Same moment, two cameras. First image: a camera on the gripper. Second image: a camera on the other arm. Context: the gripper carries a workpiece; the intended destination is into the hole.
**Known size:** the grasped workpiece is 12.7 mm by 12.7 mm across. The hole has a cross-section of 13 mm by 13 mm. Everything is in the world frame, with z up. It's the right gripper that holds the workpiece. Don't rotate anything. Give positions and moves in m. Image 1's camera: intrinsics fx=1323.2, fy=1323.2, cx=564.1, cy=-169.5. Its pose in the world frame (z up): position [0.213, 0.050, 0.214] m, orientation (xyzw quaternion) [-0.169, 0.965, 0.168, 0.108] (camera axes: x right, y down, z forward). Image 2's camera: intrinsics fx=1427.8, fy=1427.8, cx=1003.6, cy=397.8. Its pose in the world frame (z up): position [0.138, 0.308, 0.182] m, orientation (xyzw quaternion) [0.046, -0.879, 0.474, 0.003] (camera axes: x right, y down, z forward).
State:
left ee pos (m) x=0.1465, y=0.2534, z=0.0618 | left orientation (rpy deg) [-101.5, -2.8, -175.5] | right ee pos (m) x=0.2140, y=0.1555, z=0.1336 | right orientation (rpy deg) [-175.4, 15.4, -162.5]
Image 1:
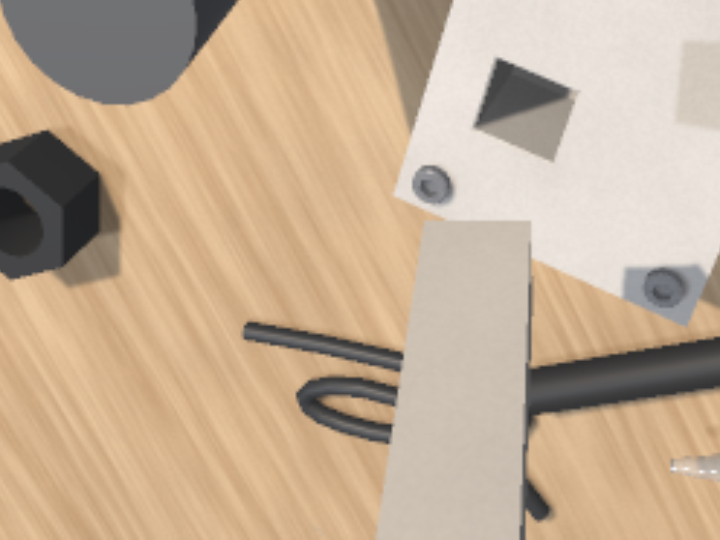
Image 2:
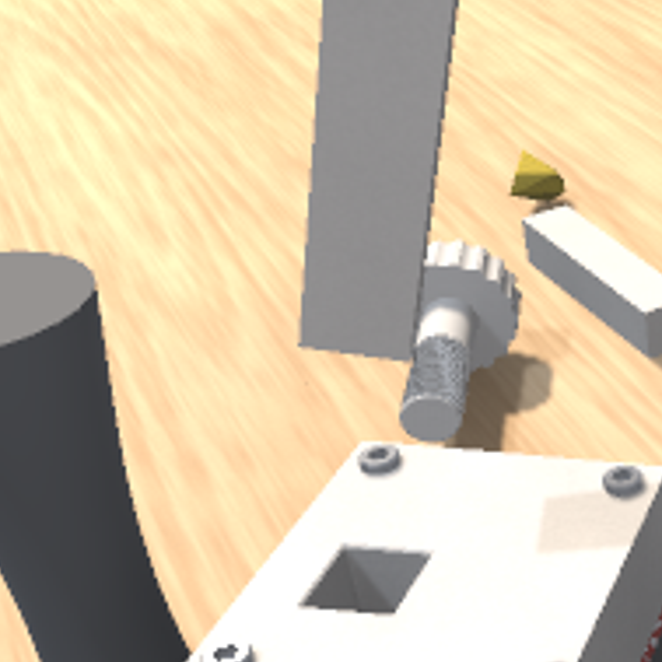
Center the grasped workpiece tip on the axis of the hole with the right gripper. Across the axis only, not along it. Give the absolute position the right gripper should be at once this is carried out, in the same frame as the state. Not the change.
x=0.2195, y=0.1594, z=0.1336

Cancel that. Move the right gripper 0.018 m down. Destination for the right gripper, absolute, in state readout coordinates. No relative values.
x=0.2140, y=0.1555, z=0.1156
